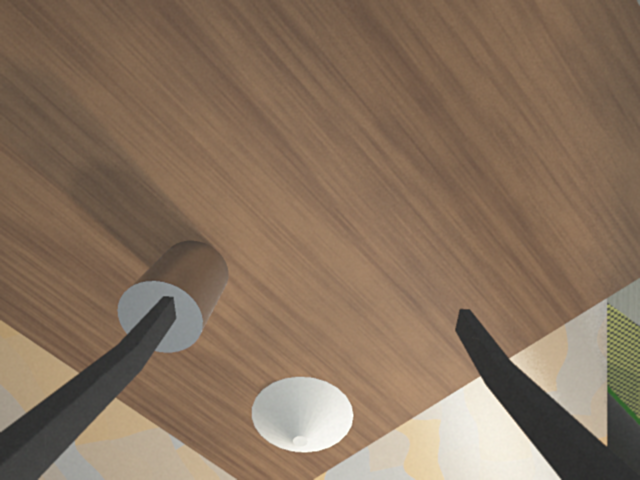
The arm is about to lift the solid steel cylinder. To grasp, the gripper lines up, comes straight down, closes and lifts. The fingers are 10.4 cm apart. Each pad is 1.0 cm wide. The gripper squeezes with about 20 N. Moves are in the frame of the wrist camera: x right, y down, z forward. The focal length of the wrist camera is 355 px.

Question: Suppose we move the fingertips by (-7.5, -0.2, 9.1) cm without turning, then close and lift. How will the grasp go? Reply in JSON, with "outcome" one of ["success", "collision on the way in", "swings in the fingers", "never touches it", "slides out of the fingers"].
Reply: {"outcome": "success"}

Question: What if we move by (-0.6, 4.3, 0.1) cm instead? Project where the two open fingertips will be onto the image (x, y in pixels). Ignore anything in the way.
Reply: (160, 423) and (441, 434)

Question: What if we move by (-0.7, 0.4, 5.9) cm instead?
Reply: (207, 294) and (401, 302)
